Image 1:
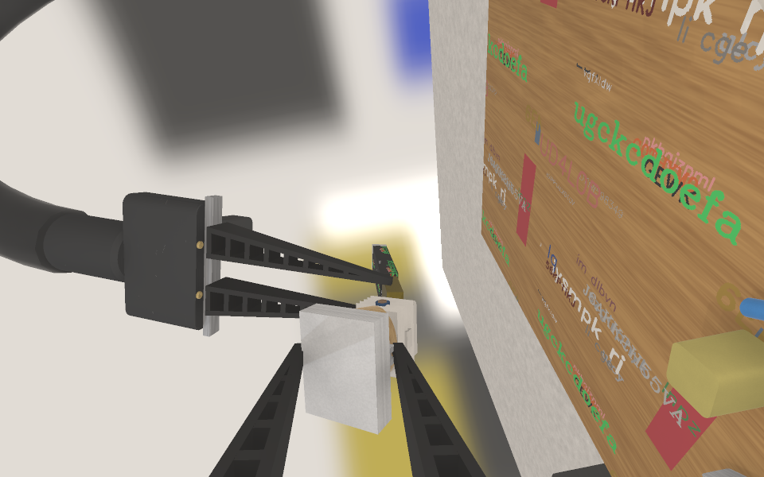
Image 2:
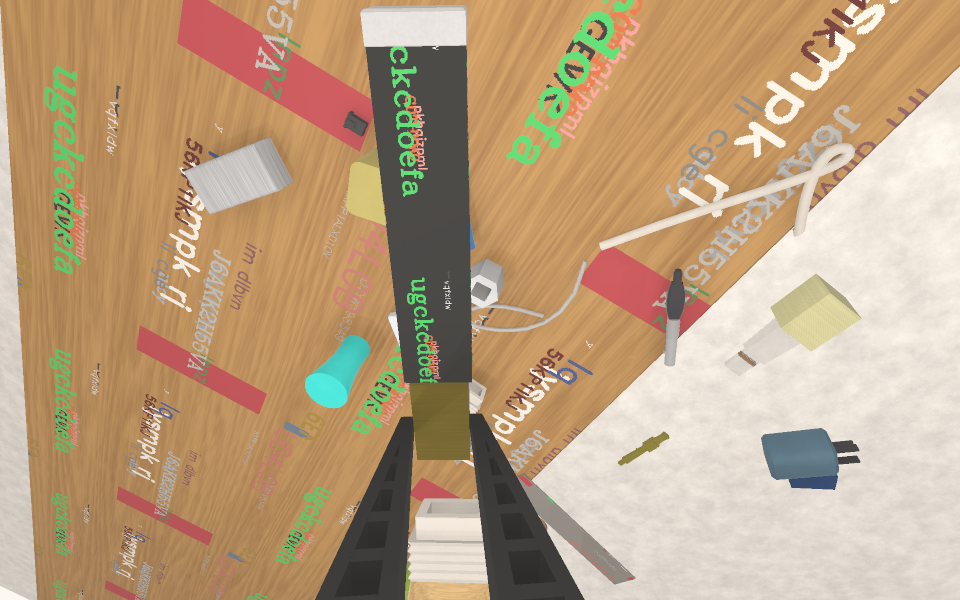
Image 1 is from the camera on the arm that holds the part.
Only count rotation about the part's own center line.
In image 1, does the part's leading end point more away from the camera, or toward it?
Away
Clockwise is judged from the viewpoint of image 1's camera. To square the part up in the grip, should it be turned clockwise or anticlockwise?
Clockwise
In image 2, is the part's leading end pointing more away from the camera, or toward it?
Toward
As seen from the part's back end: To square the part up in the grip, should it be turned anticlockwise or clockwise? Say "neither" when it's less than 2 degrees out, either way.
Clockwise
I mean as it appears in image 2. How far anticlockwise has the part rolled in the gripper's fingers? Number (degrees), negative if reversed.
-4
